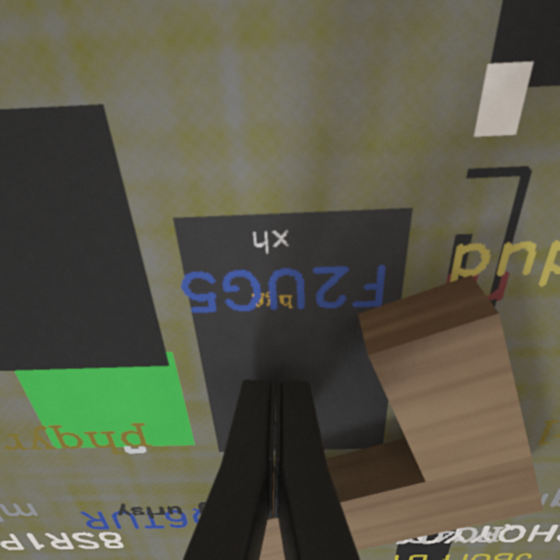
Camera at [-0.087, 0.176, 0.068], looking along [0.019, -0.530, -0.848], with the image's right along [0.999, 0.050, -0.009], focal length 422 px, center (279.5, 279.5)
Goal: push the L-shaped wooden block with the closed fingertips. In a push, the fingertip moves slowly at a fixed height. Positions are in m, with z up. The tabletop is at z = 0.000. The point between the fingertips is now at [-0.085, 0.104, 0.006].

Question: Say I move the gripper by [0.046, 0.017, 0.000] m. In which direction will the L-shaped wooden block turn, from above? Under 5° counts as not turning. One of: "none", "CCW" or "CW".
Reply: CW
